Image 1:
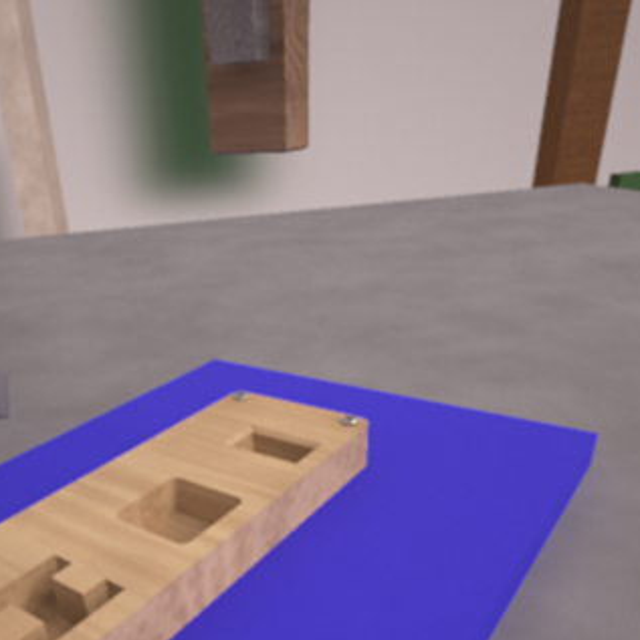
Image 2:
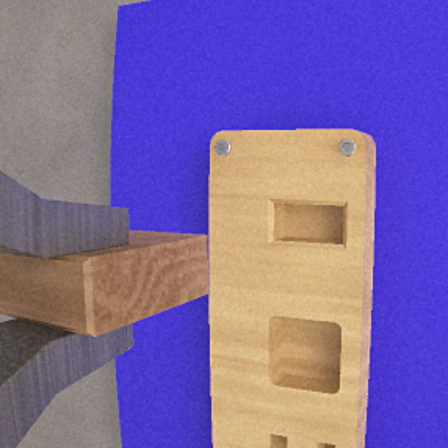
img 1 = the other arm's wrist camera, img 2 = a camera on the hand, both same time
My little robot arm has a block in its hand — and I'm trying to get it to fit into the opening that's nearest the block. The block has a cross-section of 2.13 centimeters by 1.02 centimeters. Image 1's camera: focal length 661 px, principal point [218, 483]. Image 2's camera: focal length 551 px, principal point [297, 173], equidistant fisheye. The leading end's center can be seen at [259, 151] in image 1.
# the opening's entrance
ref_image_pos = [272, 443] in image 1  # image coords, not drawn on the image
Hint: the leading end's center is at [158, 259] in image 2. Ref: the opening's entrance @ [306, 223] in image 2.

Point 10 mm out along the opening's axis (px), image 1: [271, 412]
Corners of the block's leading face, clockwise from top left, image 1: [215, 154], [236, 151], [305, 149], [285, 152]
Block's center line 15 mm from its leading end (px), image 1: [257, 78]
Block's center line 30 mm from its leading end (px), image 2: [37, 287]
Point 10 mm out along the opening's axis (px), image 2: [295, 226]
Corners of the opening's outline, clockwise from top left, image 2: [272, 203], [342, 206], [341, 245], [271, 240]
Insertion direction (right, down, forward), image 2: [0.34, 0.00, 0.94]
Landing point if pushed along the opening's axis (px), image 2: [303, 223]
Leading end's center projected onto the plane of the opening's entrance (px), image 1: [269, 442]
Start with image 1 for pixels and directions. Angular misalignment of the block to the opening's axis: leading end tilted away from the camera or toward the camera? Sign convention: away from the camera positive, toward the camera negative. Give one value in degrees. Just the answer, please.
0
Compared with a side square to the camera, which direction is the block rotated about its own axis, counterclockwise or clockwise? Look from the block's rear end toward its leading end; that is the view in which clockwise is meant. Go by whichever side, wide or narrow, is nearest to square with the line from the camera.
Clockwise
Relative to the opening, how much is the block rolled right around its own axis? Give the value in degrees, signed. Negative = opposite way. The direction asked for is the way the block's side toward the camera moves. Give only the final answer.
+1
